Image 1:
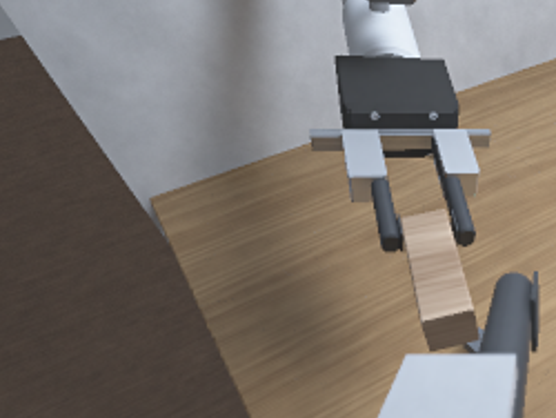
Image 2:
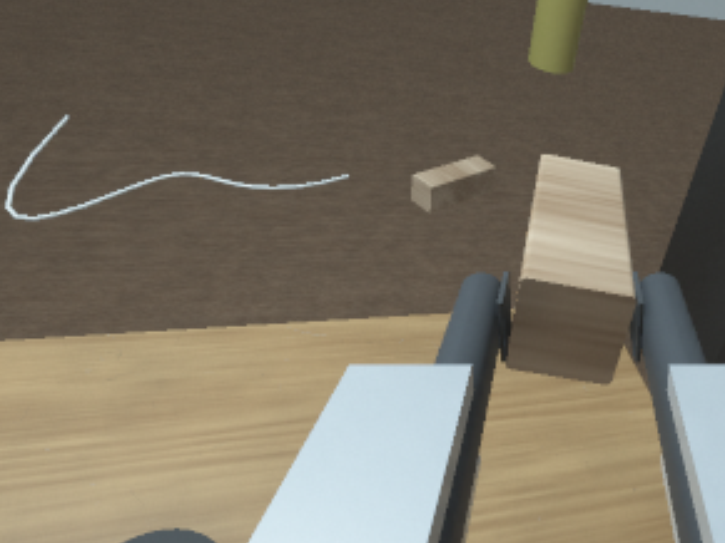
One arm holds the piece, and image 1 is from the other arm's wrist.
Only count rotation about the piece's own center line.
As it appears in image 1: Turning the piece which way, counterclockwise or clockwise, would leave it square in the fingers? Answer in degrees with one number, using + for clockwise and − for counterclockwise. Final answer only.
11
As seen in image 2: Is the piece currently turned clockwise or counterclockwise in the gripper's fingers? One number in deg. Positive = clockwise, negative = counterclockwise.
11
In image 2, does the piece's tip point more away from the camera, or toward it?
away
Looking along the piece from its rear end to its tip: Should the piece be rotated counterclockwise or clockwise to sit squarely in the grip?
counterclockwise
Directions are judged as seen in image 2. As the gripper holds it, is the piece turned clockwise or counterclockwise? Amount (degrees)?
clockwise, 11 degrees
